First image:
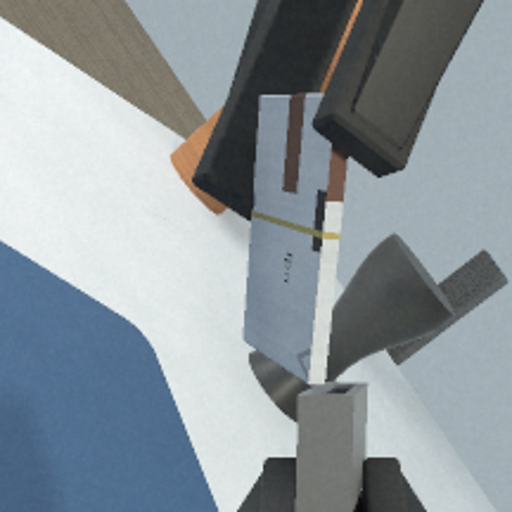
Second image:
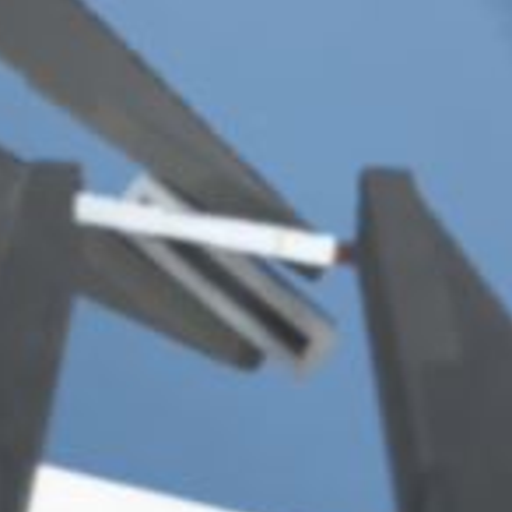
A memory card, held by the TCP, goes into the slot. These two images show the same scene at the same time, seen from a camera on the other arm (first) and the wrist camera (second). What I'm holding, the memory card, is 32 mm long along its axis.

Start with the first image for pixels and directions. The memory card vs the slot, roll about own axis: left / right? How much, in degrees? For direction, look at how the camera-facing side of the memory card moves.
Right, 30°
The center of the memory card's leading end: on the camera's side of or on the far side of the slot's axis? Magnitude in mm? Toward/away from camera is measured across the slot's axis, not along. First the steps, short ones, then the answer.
Leading end at [280, 361], slot at [337, 388]
Gap along the axis ≈ 3.0 mm
Pushed straight in, it lands at [279, 385]
Its miss has a component of 1.5 px away from the camera
Scale that way ≈ 0.46 px/mm
Offset = 1.5 / 0.46 = 3.3 mm
Answer: Far side, 3.3 mm
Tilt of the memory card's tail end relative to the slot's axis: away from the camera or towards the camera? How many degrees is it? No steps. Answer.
Towards, 11°
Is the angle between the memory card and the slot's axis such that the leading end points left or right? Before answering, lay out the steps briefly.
Leading end at [280, 361]
30 mm back along its center line: [301, 113]
If it were straight, that would be at [284, 117]
The difference has a component of 17.5 px right
At about 8.26 px/mm, that's 17.5 / 8.26 = 2.1 mm
Its tail end leans asin(2.1 / 30) = 4° that way, so its leading end points left
Answer: Left
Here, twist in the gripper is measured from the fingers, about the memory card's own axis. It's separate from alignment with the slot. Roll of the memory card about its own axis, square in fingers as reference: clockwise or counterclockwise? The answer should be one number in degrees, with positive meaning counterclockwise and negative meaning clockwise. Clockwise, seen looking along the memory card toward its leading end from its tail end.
-9
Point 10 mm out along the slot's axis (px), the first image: [339, 307]
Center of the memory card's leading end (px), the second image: [281, 238]
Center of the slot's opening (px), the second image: [221, 277]
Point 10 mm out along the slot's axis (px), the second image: [213, 282]
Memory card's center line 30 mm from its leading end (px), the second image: [204, 229]
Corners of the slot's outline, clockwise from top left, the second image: [143, 198], [313, 340], [299, 357], [129, 215]
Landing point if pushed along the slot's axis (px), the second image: [282, 238]
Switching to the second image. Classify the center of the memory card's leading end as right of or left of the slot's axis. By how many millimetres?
Right, 6.7 mm
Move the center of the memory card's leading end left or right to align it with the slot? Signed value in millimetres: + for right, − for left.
-6.7
